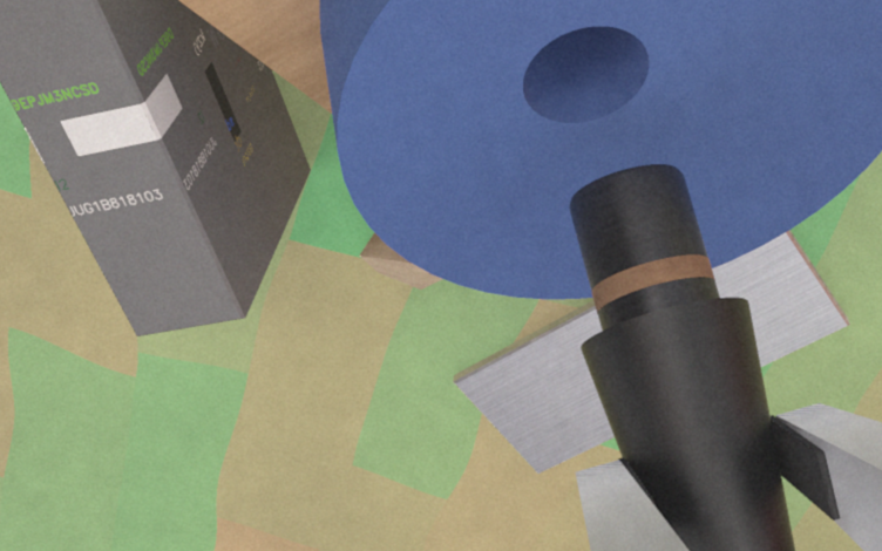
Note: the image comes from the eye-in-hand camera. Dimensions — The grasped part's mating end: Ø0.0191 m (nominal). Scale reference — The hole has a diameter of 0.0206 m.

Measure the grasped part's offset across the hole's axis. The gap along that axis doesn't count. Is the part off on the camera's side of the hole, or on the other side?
the other side

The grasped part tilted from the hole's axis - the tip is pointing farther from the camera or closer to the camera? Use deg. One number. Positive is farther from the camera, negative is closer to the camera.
-20.2

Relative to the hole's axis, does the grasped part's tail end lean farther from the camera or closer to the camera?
farther
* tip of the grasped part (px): (625, 188)
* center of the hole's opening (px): (586, 76)
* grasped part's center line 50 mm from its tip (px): (710, 491)
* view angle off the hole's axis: 46.2 deg
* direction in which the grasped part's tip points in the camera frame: [-0.24, -0.95, 0.21]
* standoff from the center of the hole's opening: 14.4 mm
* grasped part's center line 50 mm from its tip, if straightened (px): (713, 462)
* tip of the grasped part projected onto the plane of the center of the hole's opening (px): (604, 123)
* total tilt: 20.3 deg
